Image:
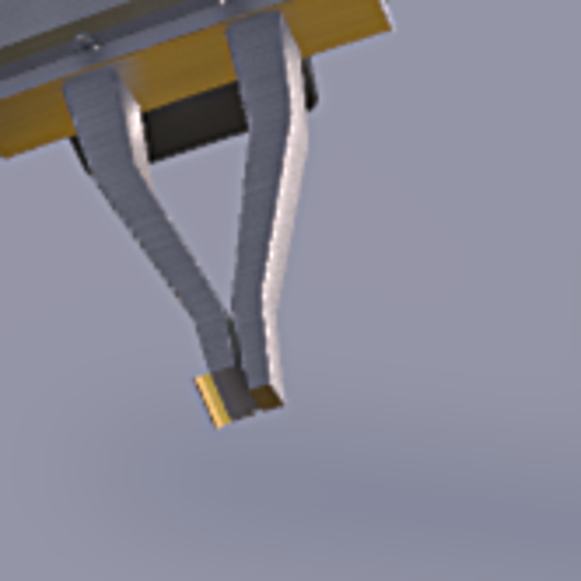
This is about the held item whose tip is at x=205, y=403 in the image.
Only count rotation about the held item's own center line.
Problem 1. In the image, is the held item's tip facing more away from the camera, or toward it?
toward
